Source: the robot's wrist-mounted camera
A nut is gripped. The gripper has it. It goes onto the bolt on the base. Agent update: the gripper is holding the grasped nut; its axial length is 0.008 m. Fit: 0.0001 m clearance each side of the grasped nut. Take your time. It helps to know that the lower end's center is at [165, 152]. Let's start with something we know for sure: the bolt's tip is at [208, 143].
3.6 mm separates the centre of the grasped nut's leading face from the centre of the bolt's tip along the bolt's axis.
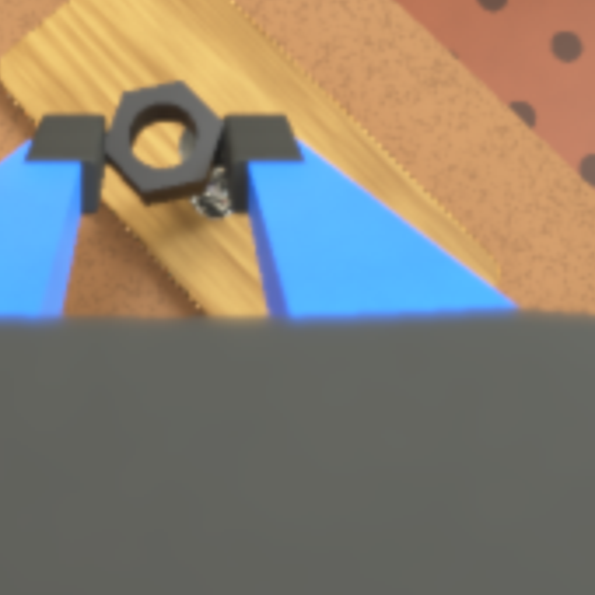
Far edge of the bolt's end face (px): [202, 116]
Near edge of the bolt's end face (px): [215, 172]
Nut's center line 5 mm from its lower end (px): [164, 142]
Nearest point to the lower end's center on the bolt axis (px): [207, 137]
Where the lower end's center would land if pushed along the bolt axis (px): [167, 158]
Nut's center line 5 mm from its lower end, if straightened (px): [163, 143]
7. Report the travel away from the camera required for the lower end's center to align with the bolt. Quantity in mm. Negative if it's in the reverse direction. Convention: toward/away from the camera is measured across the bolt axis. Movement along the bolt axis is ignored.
1
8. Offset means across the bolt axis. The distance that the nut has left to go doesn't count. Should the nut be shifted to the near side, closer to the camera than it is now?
No
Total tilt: 3°
